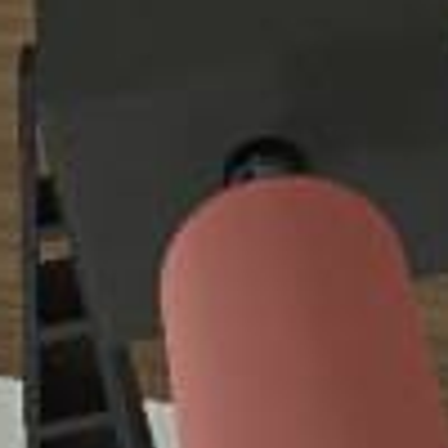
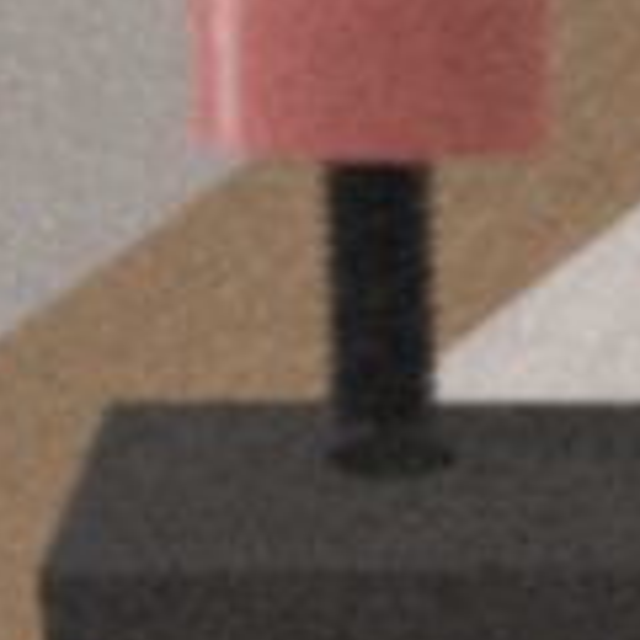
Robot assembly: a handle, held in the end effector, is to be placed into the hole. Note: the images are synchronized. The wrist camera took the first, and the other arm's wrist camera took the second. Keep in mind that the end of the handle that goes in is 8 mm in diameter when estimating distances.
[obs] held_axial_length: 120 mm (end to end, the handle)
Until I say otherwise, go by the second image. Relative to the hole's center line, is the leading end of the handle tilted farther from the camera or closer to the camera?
closer
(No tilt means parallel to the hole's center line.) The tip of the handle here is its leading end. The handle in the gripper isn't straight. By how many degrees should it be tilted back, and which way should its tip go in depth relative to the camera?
4.5°, tip away from the camera
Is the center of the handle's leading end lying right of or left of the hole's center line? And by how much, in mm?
left, 0.4 mm
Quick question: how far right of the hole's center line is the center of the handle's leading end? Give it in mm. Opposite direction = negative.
-0.4
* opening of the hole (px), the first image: (266, 173)
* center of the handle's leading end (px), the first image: (265, 190)
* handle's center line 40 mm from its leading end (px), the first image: (309, 418)
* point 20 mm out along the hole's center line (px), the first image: (289, 287)
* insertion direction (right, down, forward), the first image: [-0.09, -0.42, 0.90]
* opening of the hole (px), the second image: (390, 456)
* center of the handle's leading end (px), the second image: (383, 422)
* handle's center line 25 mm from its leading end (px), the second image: (375, 35)
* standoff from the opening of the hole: 2.6 mm
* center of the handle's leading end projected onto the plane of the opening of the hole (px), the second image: (383, 458)
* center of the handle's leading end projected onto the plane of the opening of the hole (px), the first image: (263, 176)
